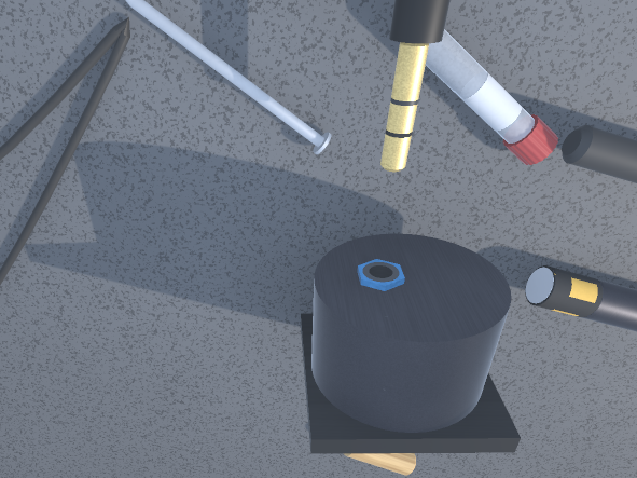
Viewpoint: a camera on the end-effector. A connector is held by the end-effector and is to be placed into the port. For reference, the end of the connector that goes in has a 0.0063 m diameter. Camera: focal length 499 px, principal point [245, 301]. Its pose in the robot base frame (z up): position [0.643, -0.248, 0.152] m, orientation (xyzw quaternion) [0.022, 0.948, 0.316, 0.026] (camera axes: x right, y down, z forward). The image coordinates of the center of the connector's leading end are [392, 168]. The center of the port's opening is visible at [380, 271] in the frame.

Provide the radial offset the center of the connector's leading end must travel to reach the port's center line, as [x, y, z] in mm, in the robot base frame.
[-0.2, 0.0, 0.8]
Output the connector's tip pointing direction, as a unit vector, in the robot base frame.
[0.05, 1.00, 0.00]
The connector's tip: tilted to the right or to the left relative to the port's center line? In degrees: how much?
3 degrees left
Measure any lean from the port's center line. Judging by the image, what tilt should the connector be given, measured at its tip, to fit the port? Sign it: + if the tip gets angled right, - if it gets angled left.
3°
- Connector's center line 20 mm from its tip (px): [406, 86]
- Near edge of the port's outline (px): [380, 278]
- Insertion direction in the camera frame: [0.06, 0.80, 0.60]
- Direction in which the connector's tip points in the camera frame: [0.01, 0.80, 0.60]
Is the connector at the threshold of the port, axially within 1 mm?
No
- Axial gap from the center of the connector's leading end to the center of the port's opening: 31.5 mm
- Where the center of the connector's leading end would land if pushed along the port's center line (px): [379, 270]
